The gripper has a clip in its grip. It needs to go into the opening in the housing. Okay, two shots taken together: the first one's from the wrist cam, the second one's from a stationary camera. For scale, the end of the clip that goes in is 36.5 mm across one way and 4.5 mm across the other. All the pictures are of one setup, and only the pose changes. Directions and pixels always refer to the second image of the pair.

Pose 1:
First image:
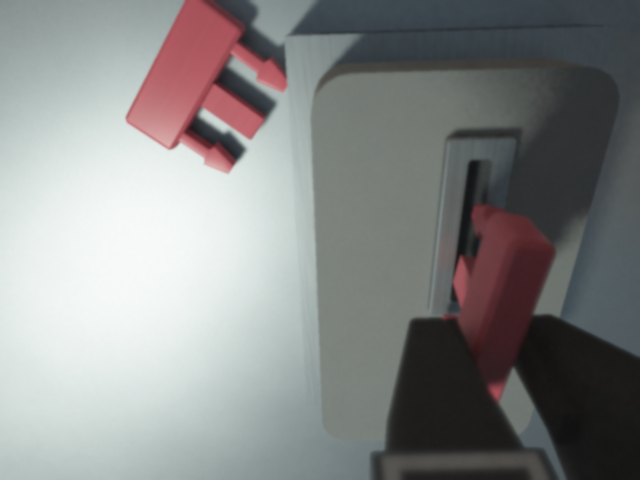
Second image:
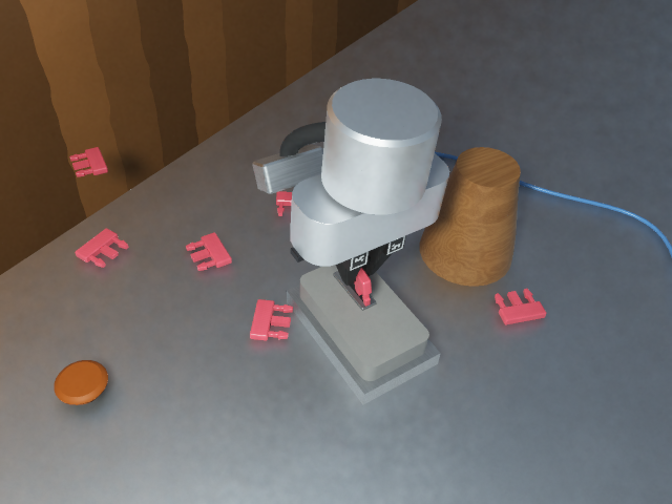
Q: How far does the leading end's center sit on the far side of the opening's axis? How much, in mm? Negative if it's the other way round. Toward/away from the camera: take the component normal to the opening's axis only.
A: -6.4

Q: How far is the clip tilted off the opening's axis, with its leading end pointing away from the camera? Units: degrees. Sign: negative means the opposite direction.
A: -1

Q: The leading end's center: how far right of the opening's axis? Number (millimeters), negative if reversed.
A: 4.8

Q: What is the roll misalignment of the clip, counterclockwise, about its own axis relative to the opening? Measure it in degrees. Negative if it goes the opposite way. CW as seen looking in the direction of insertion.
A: -9

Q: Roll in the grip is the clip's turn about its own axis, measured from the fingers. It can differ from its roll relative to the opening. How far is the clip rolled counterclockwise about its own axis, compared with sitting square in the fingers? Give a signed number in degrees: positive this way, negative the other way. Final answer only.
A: -10
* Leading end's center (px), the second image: (359, 292)
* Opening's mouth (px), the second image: (354, 287)

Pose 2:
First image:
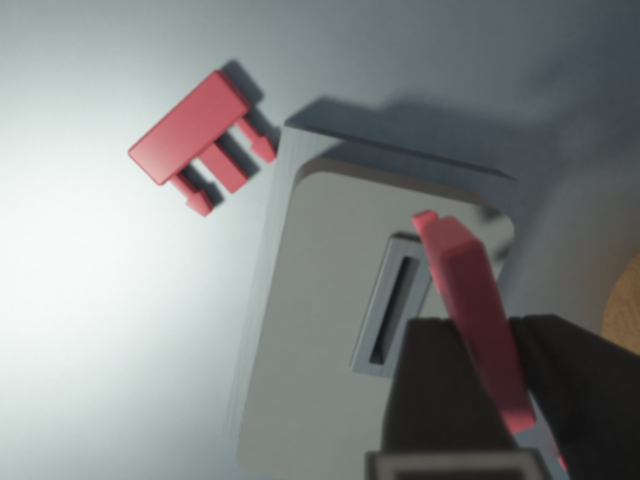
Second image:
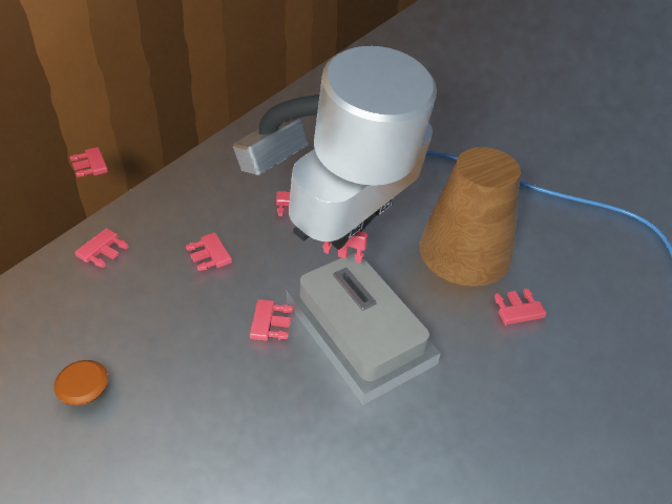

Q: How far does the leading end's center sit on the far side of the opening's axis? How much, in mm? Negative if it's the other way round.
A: 19.0

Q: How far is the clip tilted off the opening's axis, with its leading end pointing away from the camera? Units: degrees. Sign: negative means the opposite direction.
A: -1

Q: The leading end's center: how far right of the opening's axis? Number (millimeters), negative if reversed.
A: -12.1

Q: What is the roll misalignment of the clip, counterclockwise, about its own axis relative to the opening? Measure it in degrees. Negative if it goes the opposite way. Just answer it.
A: 36

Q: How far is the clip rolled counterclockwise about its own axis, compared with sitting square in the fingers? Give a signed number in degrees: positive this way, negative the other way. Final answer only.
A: 21
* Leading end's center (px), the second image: (343, 256)
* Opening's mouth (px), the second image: (354, 287)

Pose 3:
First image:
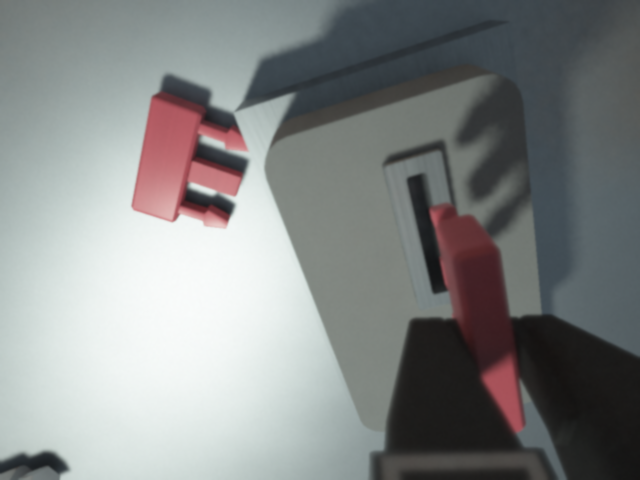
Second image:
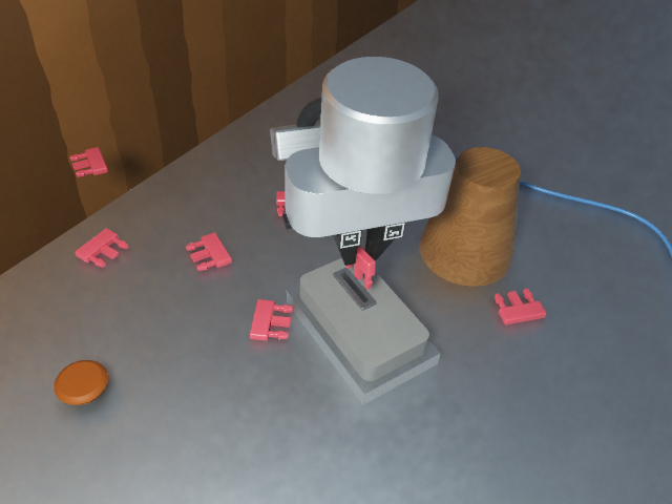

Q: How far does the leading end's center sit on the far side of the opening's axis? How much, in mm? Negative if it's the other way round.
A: 0.3

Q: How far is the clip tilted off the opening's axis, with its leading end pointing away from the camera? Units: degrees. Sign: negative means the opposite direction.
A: -3

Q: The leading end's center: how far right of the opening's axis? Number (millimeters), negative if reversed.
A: 2.4

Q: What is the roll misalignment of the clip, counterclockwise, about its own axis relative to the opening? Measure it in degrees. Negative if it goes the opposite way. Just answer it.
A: -1

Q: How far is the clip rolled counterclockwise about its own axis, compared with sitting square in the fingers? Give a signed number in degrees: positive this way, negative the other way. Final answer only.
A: 15
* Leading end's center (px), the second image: (358, 276)
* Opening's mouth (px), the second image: (354, 287)

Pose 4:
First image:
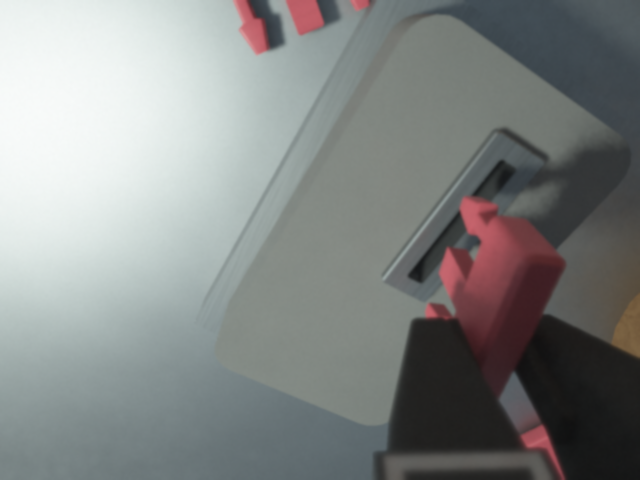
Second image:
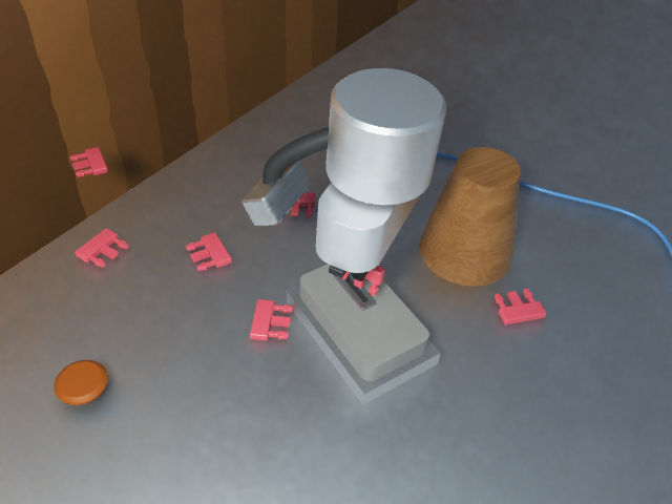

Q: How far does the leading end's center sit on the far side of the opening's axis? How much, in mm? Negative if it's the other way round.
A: -4.6

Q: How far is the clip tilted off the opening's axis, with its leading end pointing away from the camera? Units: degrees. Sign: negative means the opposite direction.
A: 0

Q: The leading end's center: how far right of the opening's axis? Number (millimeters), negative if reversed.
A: 3.6

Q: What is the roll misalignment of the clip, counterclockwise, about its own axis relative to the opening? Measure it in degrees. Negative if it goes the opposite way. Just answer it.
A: 22

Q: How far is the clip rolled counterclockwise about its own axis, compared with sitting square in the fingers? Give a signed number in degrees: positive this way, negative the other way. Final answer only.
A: -10
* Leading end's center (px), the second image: (358, 285)
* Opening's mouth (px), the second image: (354, 287)

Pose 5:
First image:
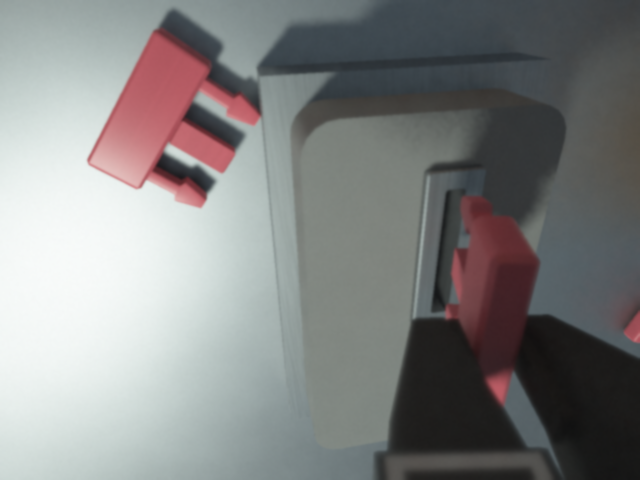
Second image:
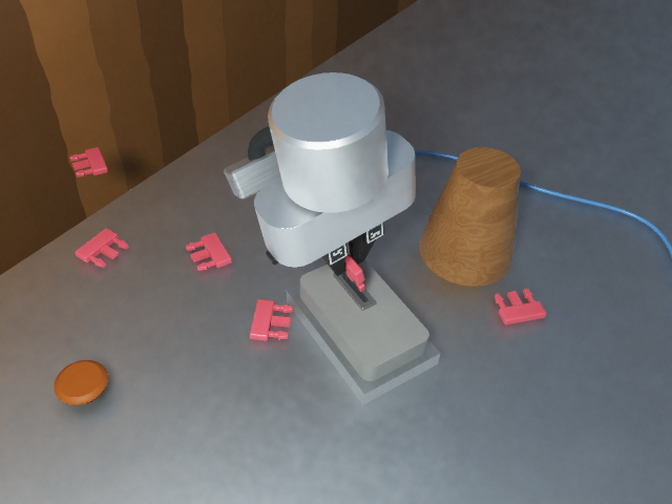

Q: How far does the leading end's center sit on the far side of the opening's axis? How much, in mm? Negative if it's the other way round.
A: 2.9

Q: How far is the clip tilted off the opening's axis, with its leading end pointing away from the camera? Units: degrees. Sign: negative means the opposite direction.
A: 10

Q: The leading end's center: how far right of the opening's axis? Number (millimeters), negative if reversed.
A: -2.6

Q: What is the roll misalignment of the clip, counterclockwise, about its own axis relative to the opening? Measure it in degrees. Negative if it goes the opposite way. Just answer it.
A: 0

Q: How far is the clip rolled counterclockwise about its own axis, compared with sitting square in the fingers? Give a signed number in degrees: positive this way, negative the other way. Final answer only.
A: 0
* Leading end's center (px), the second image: (352, 277)
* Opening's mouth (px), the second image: (354, 287)
